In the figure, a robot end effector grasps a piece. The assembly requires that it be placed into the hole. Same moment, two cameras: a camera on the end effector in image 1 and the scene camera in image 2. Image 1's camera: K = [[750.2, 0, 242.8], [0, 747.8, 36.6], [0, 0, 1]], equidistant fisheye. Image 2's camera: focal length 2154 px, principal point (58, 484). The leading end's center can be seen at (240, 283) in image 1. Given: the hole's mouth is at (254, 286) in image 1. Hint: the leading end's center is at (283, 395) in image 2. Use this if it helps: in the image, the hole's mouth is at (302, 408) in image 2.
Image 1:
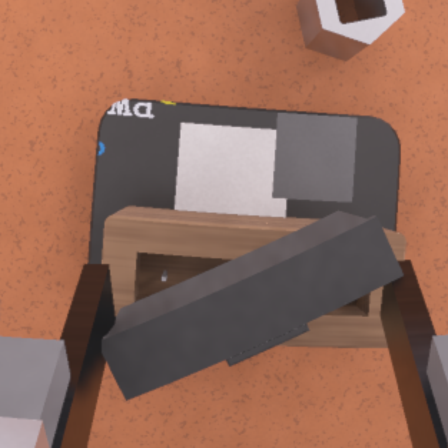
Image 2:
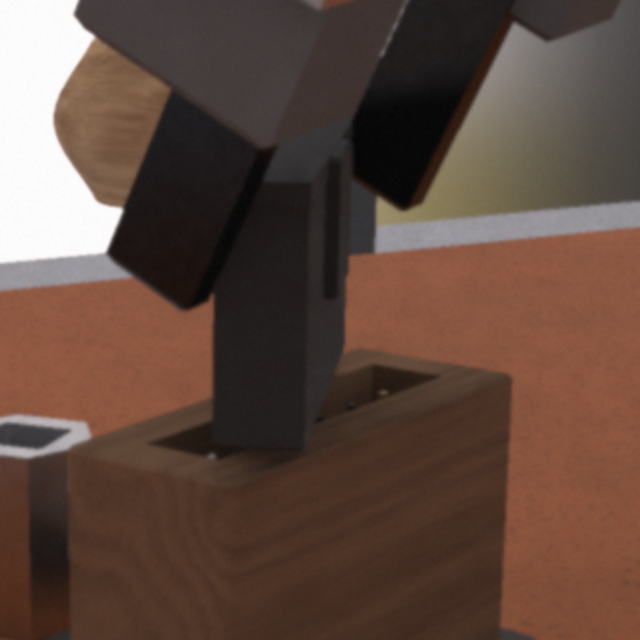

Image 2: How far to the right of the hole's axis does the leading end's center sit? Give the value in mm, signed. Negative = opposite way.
-1.9

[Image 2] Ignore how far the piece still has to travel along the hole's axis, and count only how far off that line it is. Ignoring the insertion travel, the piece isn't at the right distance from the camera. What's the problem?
It's too close to the camera.

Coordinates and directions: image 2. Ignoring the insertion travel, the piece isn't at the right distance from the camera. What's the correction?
Move it farther from the camera.

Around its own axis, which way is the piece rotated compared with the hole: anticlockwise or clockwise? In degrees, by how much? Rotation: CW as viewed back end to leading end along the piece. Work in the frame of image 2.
28.5° anticlockwise

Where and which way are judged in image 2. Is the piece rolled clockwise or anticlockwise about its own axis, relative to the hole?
Anticlockwise

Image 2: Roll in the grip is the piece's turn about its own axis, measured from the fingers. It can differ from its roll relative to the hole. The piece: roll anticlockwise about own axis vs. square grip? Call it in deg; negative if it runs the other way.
23.8
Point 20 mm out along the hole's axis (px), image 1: (265, 308)
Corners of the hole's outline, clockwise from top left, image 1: (136, 251), (372, 265), (368, 316), (133, 303)
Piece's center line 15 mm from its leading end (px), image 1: (247, 299)
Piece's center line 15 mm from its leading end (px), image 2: (286, 246)
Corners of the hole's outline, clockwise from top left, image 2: (145, 443), (372, 363), (443, 376), (219, 460)
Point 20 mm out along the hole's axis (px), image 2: (305, 211)
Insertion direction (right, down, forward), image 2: [0.02, 0.95, 0.30]
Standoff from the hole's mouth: 1.8 mm
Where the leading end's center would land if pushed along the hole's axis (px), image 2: (283, 412)
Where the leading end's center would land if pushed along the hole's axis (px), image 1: (240, 282)
